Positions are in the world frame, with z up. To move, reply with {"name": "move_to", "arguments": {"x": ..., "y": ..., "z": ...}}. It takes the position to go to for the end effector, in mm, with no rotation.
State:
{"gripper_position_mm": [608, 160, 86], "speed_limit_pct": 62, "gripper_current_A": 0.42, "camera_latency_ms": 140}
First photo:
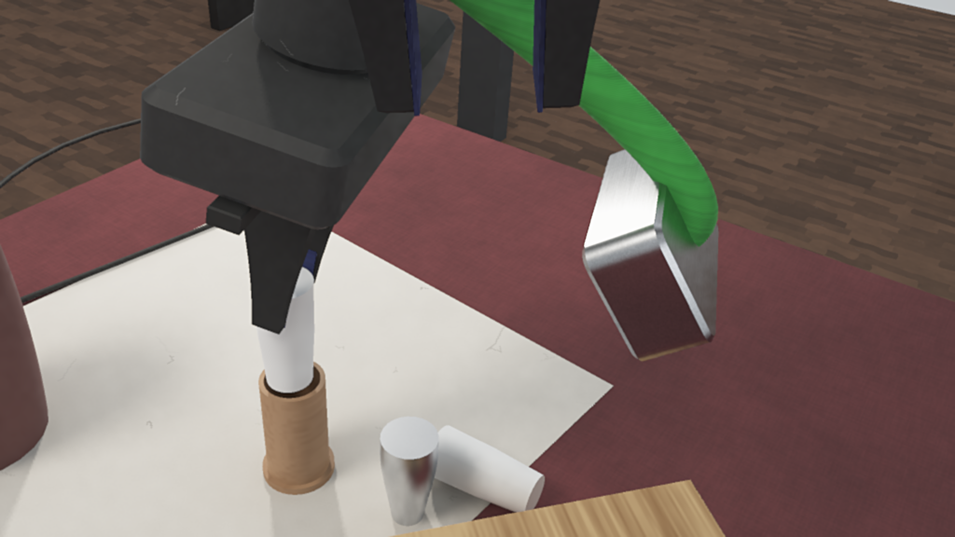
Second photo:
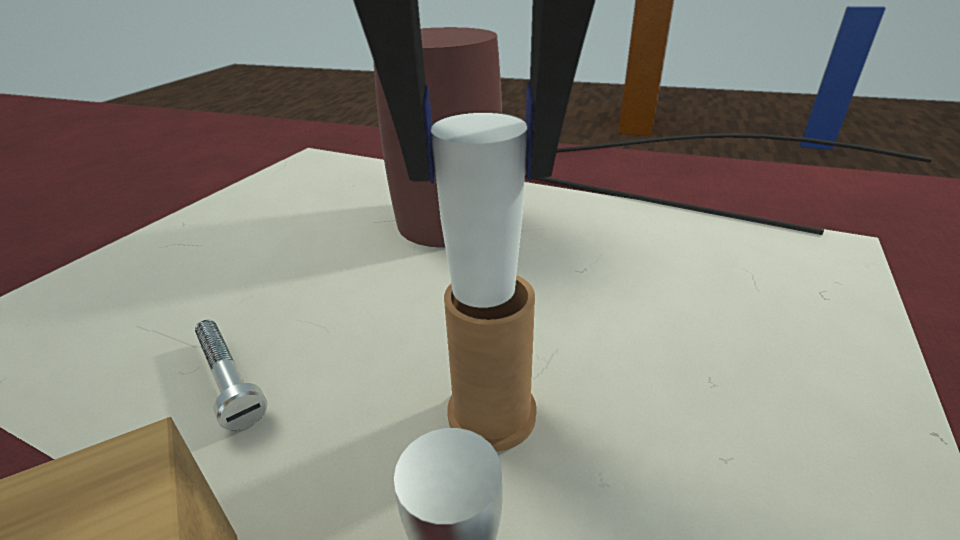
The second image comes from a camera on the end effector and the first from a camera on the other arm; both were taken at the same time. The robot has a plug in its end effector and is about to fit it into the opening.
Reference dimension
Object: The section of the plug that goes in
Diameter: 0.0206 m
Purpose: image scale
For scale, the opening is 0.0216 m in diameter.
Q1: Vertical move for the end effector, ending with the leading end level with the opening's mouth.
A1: {"name": "move_to", "arguments": {"x": 608, "y": 160, "z": 84}}
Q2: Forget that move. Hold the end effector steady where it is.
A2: {"name": "move_to", "arguments": {"x": 608, "y": 160, "z": 86}}
